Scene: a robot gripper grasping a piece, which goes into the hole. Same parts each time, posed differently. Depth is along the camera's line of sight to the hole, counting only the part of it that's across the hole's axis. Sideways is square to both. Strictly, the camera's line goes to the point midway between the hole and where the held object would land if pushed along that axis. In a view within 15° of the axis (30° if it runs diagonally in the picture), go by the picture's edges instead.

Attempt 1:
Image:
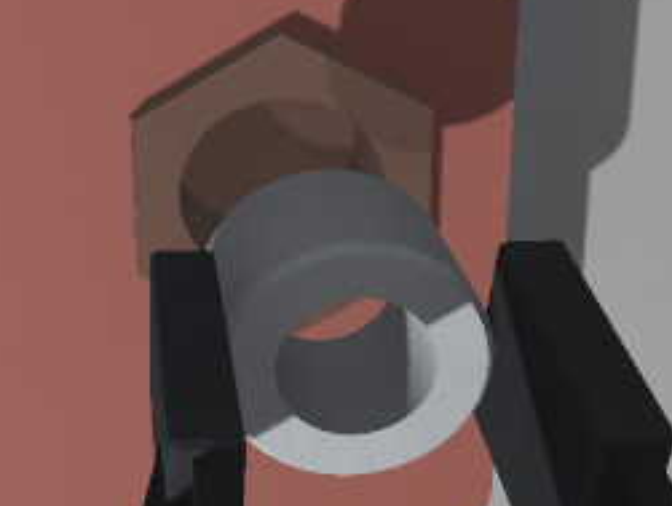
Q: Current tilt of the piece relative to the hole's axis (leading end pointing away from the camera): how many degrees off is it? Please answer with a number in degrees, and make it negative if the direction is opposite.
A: -2
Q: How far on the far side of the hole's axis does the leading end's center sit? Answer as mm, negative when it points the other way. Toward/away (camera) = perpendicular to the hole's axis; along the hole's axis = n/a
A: -2
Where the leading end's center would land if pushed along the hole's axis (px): (284,178)

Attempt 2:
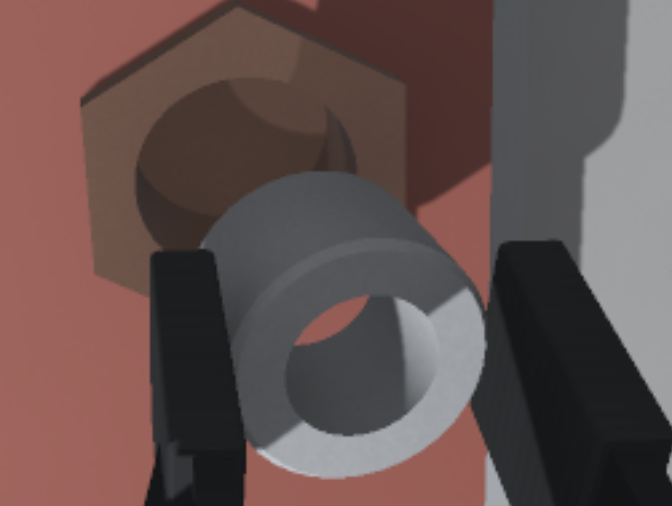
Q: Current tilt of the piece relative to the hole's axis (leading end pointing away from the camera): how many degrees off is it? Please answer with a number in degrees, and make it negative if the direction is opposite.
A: -5
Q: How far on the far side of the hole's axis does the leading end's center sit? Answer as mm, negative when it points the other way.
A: +6
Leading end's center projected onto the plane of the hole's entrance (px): (282,217)

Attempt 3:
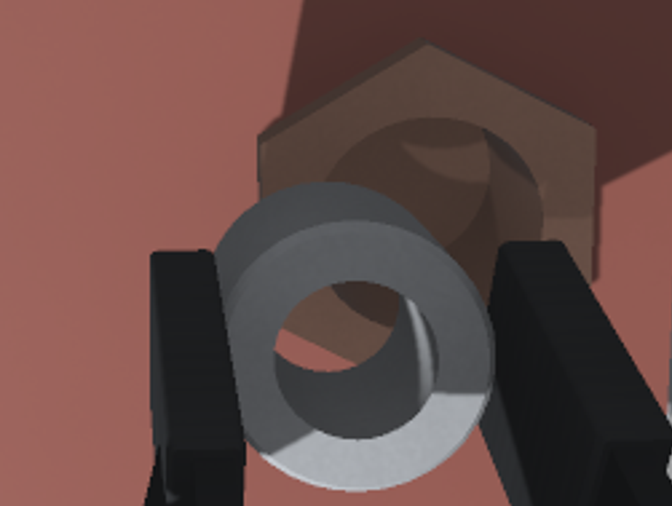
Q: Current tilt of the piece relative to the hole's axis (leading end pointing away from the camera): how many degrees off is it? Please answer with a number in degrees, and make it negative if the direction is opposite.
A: +7
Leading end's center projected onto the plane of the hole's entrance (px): (307,258)

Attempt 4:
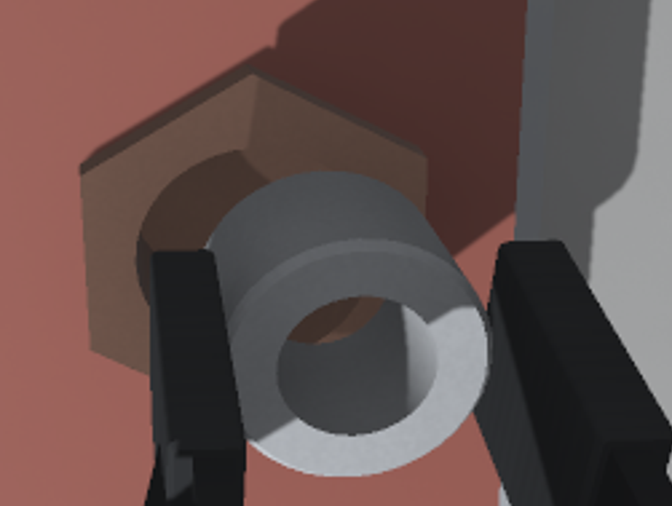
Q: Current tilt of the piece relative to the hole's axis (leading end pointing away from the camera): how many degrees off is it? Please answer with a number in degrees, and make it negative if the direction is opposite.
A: -1
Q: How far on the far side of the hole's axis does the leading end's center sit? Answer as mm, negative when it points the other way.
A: +2
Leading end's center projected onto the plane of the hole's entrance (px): (308,257)

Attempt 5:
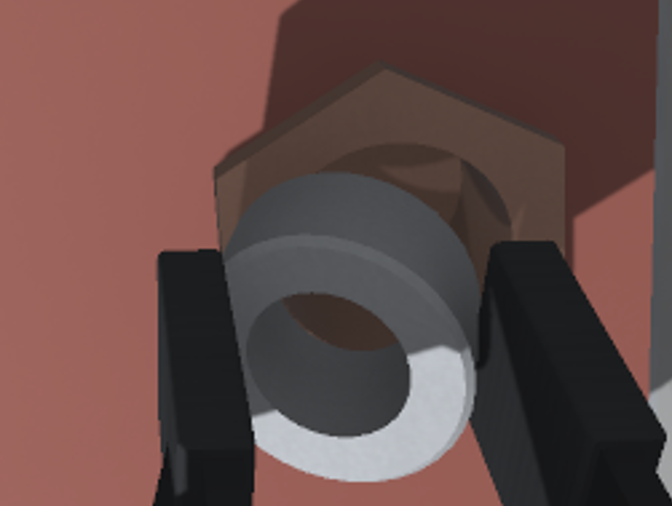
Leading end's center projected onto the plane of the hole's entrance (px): (335,258)

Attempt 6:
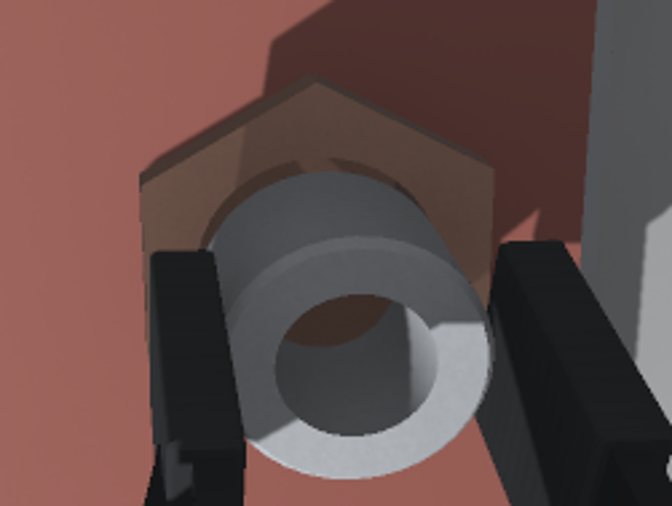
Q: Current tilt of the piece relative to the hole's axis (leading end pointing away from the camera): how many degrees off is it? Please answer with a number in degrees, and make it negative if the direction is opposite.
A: 0
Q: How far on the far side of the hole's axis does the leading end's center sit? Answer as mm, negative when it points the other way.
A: 0
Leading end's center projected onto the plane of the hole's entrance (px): (316,269)

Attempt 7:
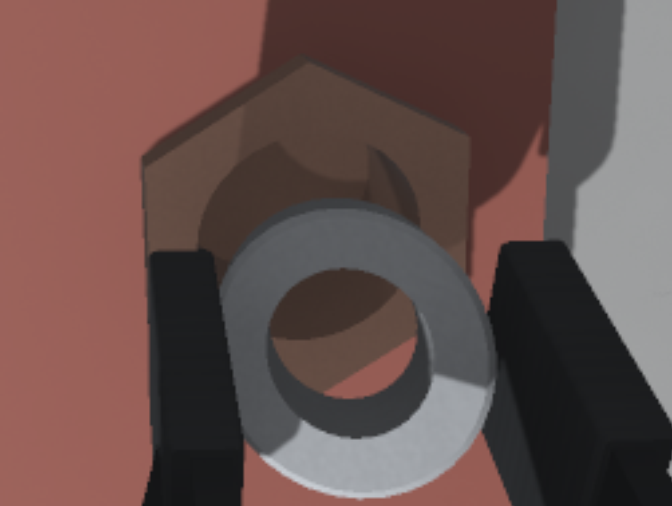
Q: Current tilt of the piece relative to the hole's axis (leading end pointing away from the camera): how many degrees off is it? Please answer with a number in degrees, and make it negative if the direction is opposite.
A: +28
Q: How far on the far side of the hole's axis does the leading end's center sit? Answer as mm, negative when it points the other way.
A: +3
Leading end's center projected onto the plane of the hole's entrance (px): (308,267)

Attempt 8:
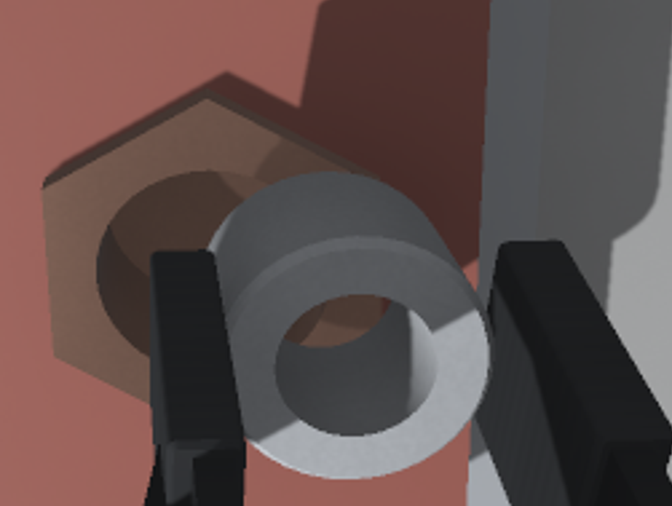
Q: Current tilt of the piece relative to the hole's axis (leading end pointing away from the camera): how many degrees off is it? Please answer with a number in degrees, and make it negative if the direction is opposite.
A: +1
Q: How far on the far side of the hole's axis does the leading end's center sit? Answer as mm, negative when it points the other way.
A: -1
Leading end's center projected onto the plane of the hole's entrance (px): (316,256)
